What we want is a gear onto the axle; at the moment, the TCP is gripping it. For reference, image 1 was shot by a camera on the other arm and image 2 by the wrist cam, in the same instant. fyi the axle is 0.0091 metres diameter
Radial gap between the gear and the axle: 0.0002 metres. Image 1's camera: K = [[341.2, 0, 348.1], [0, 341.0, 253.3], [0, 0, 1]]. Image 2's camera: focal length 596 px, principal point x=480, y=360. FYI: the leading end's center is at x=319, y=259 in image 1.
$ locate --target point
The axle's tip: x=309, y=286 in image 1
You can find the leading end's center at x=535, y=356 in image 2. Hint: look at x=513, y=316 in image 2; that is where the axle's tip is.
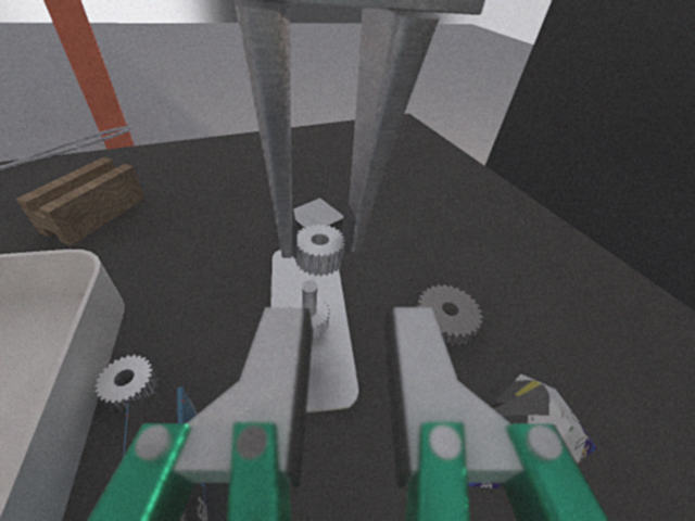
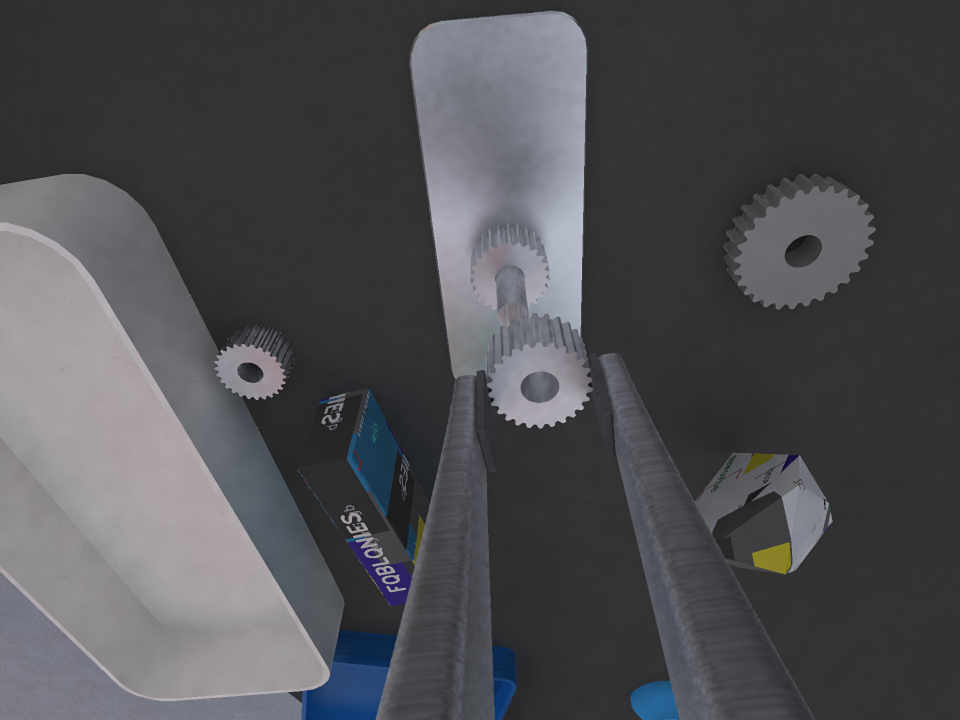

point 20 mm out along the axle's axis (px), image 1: x=310, y=261
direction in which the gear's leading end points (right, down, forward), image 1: [-0.08, 0.75, 0.66]
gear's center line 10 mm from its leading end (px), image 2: x=538, y=378
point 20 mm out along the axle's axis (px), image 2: x=516, y=356
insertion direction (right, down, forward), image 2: [0.00, -0.58, 0.81]
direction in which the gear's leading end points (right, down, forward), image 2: [0.01, -0.55, 0.83]
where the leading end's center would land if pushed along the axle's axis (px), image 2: x=530, y=314
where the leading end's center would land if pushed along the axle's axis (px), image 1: x=318, y=285

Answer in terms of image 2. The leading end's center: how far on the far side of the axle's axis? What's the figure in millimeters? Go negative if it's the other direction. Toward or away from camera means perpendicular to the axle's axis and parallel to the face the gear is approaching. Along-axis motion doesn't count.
-0.1

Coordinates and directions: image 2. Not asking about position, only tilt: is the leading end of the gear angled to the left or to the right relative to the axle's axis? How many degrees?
0°

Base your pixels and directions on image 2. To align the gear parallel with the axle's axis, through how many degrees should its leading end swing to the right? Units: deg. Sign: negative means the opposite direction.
0

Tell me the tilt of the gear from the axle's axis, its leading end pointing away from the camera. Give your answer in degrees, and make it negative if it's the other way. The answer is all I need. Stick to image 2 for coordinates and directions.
2

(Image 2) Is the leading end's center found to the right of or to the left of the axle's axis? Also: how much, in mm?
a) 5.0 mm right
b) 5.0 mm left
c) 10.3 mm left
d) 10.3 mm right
a

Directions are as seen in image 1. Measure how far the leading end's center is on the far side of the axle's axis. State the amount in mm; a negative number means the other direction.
0.8

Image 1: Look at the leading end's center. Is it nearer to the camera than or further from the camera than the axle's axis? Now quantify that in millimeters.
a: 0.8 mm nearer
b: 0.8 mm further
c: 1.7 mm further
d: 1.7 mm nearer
b
